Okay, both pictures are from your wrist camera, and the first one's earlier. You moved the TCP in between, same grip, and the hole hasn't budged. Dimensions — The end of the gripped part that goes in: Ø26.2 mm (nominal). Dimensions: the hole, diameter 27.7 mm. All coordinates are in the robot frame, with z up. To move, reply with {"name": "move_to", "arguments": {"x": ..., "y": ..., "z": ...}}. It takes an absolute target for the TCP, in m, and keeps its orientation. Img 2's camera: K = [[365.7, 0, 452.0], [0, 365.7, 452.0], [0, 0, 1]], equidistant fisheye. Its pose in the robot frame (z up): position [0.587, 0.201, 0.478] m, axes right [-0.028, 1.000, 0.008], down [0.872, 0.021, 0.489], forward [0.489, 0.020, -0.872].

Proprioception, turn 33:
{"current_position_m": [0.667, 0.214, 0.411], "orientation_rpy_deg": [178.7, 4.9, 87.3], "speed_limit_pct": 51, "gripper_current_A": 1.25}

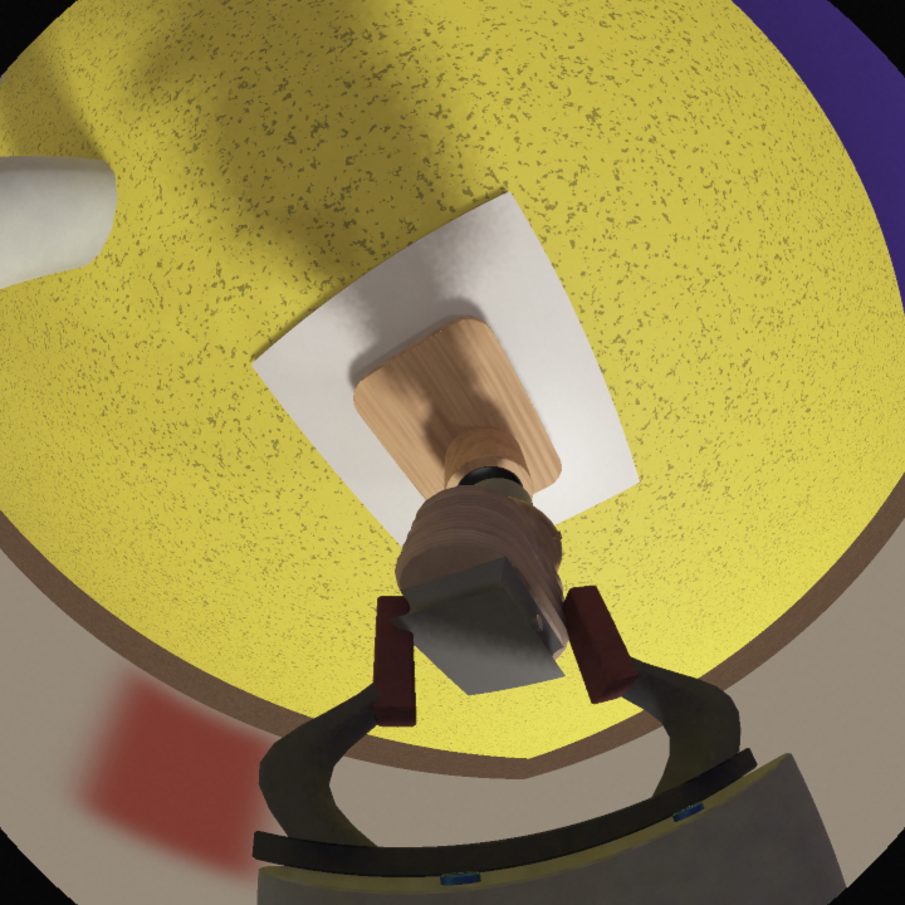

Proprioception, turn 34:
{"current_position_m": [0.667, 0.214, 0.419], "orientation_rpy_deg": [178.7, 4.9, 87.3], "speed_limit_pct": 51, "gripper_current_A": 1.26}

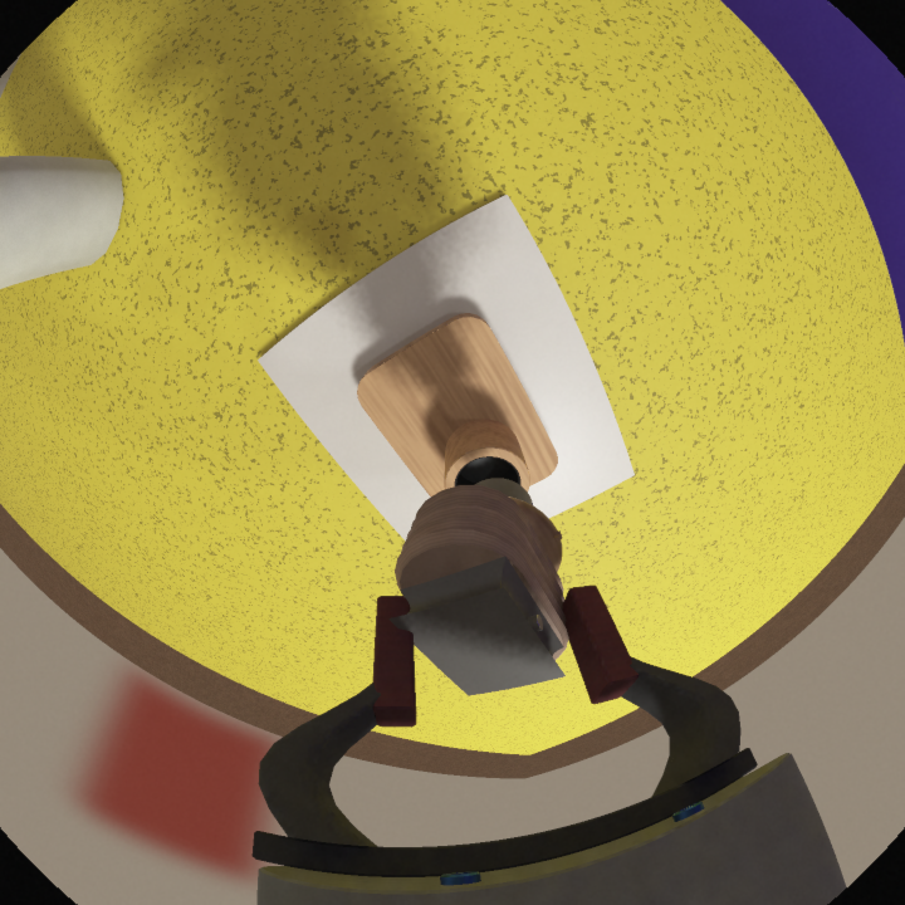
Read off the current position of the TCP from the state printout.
[0.667, 0.214, 0.419]

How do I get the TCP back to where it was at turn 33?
{"name": "move_to", "arguments": {"x": 0.667, "y": 0.214, "z": 0.411}}
